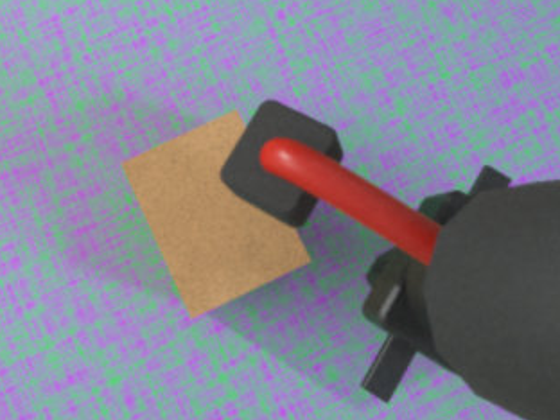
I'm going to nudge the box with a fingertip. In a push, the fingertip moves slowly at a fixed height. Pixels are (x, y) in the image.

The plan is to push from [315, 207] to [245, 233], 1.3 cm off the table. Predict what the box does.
It slides, and turns clockwise by about 30° (seen from above).
